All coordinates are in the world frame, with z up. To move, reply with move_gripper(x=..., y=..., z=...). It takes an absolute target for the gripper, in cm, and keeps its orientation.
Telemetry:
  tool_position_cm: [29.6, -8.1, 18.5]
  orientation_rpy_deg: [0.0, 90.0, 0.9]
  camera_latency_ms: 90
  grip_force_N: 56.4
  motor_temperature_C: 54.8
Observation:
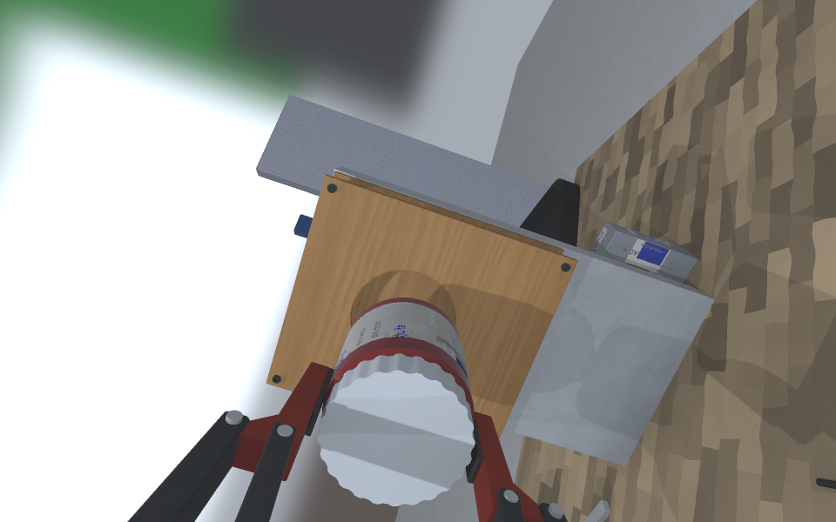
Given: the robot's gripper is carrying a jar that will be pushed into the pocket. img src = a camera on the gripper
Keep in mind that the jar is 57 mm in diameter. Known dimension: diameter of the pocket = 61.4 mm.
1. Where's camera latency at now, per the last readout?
90 ms
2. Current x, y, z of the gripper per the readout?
[29.6, -8.1, 18.5]
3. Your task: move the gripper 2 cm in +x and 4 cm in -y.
move_gripper(x=31.6, y=-12.1, z=18.5)
